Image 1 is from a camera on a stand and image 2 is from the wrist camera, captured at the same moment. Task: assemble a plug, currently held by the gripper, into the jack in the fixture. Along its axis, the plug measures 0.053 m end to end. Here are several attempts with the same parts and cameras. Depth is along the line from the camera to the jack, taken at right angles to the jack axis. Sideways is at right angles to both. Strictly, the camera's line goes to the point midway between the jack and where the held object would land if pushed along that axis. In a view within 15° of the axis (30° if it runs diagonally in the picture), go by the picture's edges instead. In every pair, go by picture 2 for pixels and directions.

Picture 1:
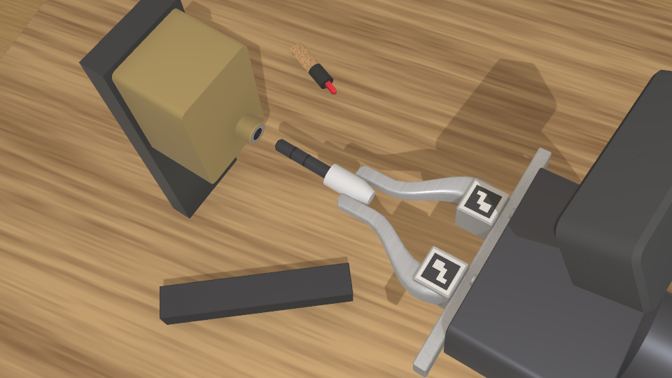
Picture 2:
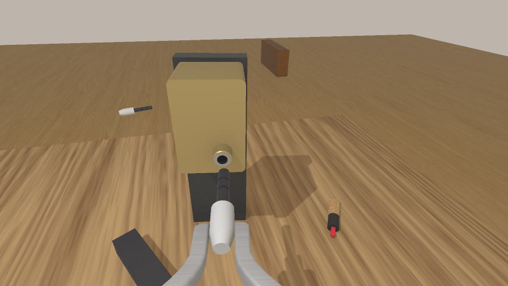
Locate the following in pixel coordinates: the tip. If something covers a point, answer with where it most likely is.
(223, 171)

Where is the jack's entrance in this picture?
(222, 159)

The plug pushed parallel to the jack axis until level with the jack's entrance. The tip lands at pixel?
(224, 160)

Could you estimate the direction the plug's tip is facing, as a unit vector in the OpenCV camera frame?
[-0.07, -0.51, 0.85]

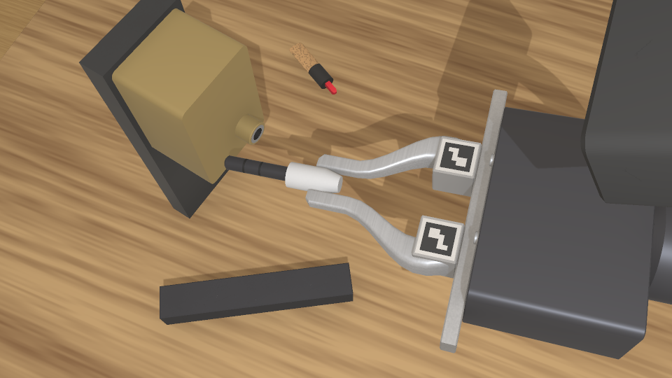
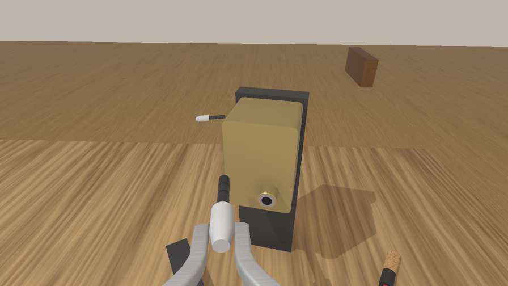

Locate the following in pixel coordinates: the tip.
(224, 178)

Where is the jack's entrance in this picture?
(266, 200)

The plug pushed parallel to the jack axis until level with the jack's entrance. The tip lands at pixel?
(226, 174)

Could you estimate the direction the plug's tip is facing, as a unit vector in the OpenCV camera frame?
[-0.08, -0.41, 0.91]

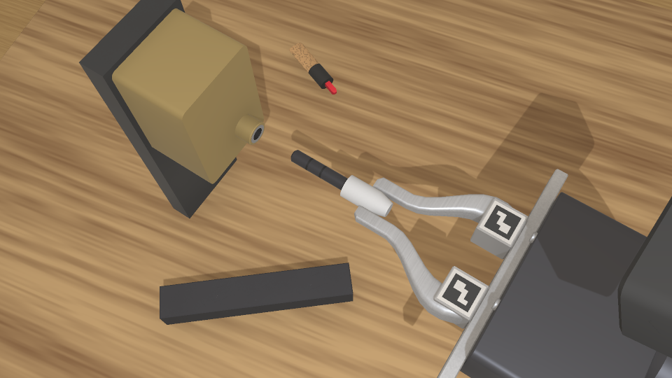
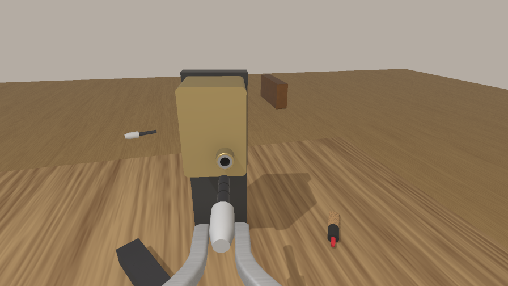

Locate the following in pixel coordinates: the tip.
(224, 178)

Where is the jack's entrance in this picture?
(224, 161)

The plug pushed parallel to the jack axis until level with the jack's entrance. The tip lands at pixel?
(224, 161)

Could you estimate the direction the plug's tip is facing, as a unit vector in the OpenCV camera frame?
[-0.08, -0.41, 0.91]

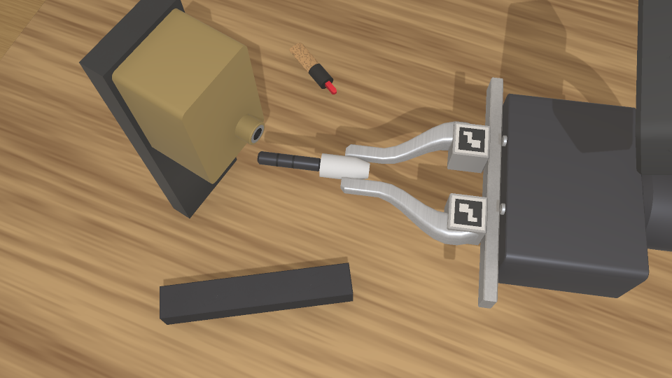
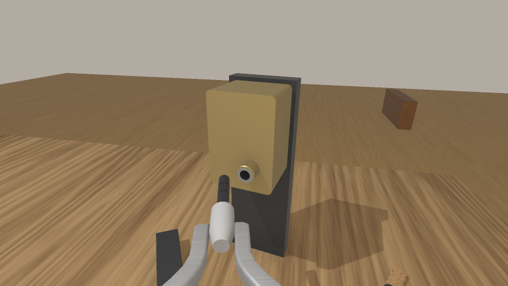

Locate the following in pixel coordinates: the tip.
(224, 178)

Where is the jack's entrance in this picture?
(244, 175)

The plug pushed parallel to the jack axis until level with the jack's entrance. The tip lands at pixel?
(229, 172)

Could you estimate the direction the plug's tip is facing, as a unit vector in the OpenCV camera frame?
[-0.08, -0.41, 0.91]

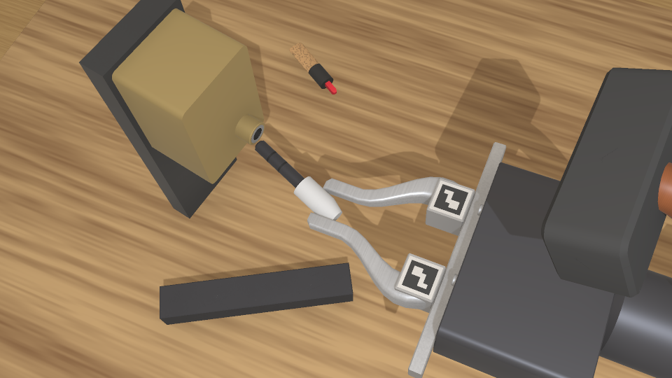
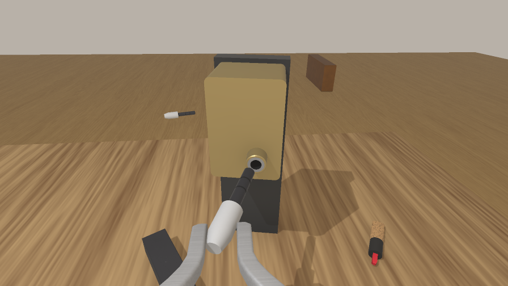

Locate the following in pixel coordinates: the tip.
(249, 170)

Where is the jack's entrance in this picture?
(255, 164)

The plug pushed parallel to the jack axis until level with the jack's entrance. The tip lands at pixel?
(250, 168)

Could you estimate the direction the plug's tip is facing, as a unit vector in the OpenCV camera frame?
[0.28, -0.53, 0.80]

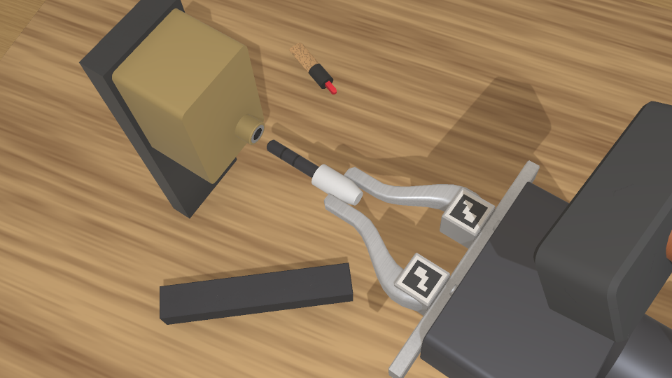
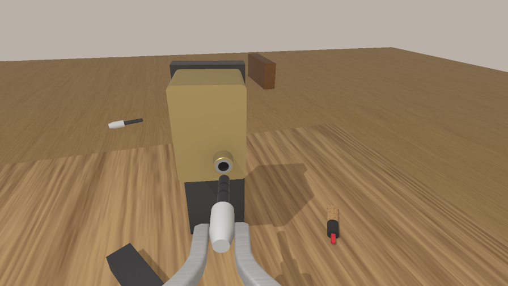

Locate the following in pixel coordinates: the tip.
(224, 178)

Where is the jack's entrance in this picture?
(223, 166)

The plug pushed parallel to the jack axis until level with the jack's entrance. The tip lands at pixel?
(223, 172)

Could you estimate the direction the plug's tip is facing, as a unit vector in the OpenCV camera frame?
[-0.08, -0.41, 0.91]
